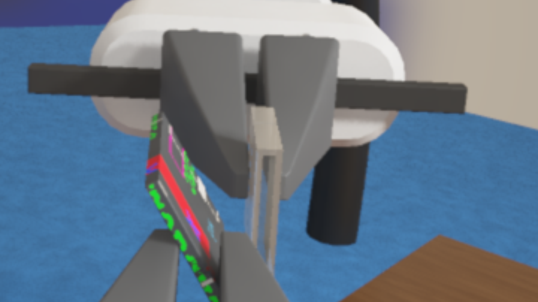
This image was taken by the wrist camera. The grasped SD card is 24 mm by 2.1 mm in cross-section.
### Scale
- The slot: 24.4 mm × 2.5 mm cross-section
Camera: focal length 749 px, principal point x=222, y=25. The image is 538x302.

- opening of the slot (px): x=265, y=215
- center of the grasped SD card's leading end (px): x=188, y=170
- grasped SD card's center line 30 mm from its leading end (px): x=191, y=248
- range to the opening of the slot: 14.8 cm
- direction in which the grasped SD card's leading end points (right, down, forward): [-0.06, -0.18, 0.98]
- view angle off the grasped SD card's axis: 21°
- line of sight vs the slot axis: 27°
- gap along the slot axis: 0.0062 m
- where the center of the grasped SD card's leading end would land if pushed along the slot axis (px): x=189, y=157
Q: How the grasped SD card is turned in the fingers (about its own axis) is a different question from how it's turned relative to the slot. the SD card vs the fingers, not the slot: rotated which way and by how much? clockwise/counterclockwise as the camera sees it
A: counterclockwise, 30°
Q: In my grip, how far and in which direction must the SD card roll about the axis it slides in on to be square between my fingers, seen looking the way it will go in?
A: 30° clockwise
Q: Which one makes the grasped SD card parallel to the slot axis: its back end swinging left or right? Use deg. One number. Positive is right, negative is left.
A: -3
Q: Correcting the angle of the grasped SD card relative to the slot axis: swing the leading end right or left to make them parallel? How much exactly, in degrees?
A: right, 3°
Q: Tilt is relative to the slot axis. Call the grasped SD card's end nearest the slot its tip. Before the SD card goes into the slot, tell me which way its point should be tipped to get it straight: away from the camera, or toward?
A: Toward
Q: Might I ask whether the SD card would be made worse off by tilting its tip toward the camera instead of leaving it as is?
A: No
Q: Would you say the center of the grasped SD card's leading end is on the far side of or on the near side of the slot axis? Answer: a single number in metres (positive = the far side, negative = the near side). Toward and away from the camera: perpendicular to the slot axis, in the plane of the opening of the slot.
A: -0.0123
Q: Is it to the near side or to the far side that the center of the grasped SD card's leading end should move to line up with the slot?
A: far side
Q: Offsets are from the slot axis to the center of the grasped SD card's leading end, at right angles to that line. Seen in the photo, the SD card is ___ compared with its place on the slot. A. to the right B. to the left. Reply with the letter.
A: B
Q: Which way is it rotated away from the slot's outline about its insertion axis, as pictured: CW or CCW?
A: CCW
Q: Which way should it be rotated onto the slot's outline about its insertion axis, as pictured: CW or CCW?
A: CW
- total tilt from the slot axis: 4°
